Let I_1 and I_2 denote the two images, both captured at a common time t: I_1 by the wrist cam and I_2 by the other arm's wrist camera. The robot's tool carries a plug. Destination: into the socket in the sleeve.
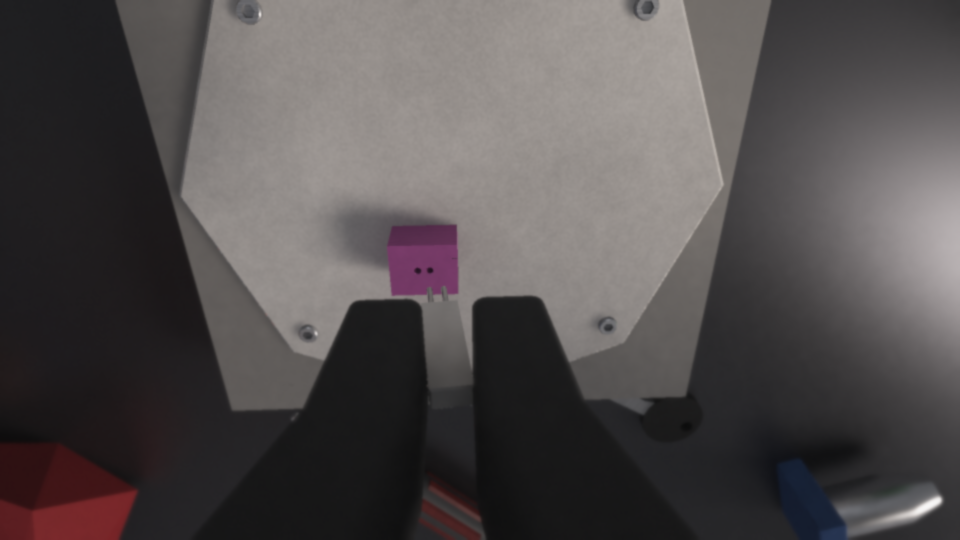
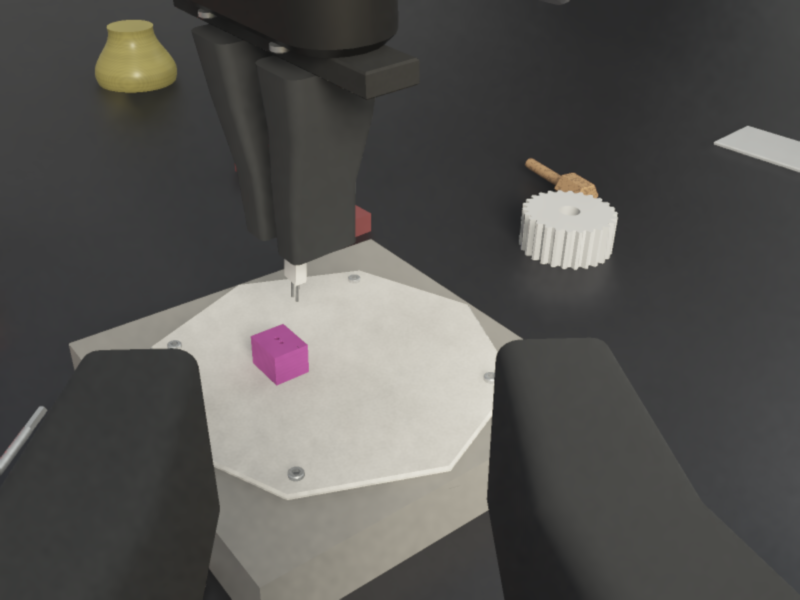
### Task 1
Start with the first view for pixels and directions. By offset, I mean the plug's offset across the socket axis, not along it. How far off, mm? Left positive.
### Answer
-3 mm

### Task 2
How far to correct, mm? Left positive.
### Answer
3 mm

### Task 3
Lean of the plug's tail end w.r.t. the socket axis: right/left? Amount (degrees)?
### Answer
right, 6 deg

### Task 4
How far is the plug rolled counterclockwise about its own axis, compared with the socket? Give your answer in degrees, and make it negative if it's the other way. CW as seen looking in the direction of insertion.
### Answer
0

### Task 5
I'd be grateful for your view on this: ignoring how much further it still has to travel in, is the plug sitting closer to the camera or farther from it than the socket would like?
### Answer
closer

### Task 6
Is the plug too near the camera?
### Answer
Yes

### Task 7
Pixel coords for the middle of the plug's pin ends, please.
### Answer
x=436, y=289

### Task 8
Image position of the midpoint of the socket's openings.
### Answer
x=423, y=270

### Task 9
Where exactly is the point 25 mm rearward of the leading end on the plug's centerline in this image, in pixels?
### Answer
x=449, y=377

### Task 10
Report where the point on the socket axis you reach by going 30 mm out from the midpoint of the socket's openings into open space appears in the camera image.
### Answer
x=413, y=360

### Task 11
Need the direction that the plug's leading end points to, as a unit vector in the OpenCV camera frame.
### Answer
[-0.14, -0.47, 0.87]

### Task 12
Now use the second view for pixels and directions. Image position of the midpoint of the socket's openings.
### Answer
x=279, y=340

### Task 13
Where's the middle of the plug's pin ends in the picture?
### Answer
x=294, y=298

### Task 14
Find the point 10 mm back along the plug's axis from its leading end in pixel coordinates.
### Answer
x=295, y=270

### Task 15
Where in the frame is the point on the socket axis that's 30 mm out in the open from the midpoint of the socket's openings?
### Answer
x=273, y=253

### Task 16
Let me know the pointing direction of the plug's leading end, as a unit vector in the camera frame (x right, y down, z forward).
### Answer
[-0.08, 0.79, 0.60]

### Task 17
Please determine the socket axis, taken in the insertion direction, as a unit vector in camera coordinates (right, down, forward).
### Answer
[-0.02, 0.84, 0.54]

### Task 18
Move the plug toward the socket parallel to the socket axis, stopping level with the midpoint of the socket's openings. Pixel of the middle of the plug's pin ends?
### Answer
x=296, y=340

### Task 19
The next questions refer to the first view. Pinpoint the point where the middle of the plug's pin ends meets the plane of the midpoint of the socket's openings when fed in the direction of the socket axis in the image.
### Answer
x=438, y=251
